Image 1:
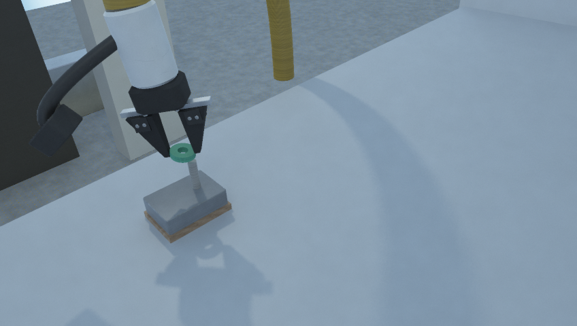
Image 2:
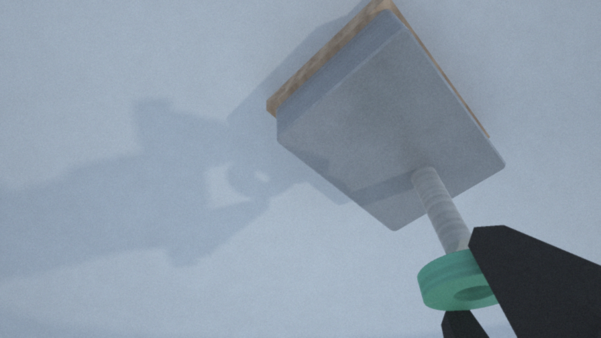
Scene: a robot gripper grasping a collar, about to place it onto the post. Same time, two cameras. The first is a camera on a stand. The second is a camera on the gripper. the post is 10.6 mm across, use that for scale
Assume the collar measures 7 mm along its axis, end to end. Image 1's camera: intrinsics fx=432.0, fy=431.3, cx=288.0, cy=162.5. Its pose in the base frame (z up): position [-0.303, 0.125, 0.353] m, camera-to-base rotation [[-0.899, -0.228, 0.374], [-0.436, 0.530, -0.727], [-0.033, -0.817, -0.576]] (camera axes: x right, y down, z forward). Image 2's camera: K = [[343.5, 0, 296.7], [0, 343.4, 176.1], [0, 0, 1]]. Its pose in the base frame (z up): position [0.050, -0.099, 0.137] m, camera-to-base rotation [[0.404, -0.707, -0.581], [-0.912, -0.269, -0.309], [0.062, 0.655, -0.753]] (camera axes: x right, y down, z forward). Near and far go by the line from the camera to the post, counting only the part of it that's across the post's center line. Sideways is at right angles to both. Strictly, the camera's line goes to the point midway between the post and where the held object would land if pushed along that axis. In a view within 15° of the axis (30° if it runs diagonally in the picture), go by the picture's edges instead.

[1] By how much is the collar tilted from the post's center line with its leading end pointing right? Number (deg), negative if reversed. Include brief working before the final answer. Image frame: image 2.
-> Leading end at [465, 269]
10 mm back along its center line: [478, 303]
If it were straight, that would be at [481, 300]
The difference has a component of 3.8 px left
At about 3.8 px/mm, that's 3.8 / 3.8 = 1.0 mm
Its tail end leans asin(1.0 / 10) = 6° that way, so its leading end points right
Final answer: 6
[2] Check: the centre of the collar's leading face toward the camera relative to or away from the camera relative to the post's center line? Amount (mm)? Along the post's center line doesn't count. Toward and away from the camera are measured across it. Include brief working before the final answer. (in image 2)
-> Image 2: leading end at [465, 269], post at [461, 248]
Image 1: leading end at [183, 155], post at [191, 161]
Let g be the gap along the axis, d the offset away from image 2's camera, and s the offset to the right in image 2
s ≈ -1.6 mm
In image 2 it looks 6.1 mm out along the axis: 0.85 g + 0.52 d = 6.1
In image 1 it looks -8.2 mm across the axis (right is positive): 0.97 d - 0.23 s = -8.2
Solving: g = 12.6 mm, d = -8.8 mm
Final answer: Toward, 8.8 mm
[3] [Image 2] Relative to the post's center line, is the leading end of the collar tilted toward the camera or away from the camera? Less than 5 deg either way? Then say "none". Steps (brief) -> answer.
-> Leading end at [465, 269]
10 mm back along its center line: [478, 303]
If it were straight, that would be at [481, 300]
The difference has a component of 2.0 px away from the camera
At about 1.65 px/mm, that's 2.0 / 1.65 = 1.2 mm
Its tail end leans asin(1.2 / 10) = 7° that way, so its leading end points toward the camera
Final answer: Toward
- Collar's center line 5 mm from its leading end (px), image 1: [182, 151]
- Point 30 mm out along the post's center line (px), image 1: [187, 139]
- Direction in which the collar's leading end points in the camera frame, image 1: [-0.12, 0.80, 0.59]
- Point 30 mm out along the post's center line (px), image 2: [507, 337]
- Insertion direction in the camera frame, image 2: [-0.06, -0.65, 0.75]
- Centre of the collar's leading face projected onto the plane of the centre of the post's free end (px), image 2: [449, 236]
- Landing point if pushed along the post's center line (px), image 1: [184, 164]
